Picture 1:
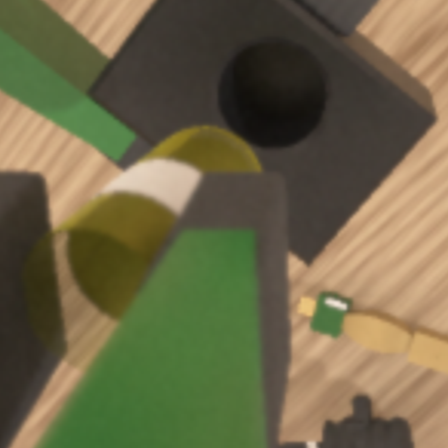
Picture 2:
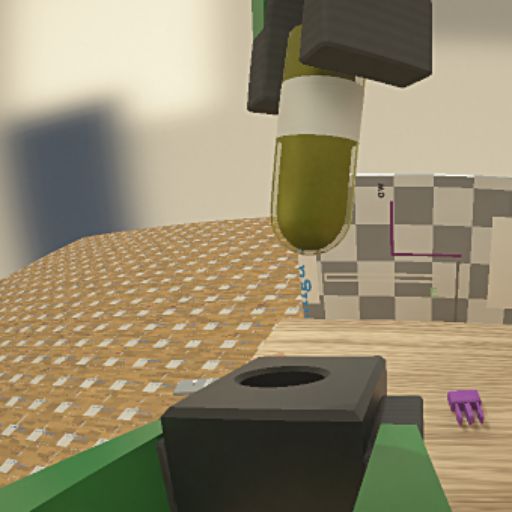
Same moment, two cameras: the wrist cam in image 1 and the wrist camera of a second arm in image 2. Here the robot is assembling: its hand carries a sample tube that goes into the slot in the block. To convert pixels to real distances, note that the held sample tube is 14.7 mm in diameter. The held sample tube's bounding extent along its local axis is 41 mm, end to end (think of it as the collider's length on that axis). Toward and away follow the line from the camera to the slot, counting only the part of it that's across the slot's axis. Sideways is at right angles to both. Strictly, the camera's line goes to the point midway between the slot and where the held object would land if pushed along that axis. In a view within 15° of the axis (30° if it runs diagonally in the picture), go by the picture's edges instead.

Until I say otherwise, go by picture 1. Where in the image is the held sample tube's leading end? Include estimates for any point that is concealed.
(220, 169)
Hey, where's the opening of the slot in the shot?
(270, 97)
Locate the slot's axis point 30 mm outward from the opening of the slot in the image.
(246, 153)
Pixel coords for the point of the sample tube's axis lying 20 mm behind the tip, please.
(168, 223)
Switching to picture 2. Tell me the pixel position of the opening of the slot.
(282, 375)
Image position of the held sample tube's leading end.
(308, 254)
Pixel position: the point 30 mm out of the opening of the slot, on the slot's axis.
(277, 214)
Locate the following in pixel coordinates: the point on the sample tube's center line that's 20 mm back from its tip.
(317, 144)
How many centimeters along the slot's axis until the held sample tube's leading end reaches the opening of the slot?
2.22 cm
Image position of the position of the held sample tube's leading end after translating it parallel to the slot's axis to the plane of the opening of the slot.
(312, 376)
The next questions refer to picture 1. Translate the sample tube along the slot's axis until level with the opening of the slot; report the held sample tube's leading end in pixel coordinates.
(242, 125)
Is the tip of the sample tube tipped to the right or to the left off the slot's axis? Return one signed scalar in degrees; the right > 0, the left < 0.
+7
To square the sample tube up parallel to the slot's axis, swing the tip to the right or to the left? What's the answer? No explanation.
left
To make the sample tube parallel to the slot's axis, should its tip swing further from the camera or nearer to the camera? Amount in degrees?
4° further
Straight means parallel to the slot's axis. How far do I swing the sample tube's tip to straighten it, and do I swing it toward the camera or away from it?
4°, away from the camera
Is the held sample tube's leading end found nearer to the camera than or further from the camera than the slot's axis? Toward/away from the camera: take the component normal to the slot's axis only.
further
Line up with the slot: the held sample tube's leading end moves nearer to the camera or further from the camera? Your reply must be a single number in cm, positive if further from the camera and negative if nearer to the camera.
-0.58
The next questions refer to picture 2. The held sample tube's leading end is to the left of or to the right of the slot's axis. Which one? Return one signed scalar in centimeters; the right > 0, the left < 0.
+0.57
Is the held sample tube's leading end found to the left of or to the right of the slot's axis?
right
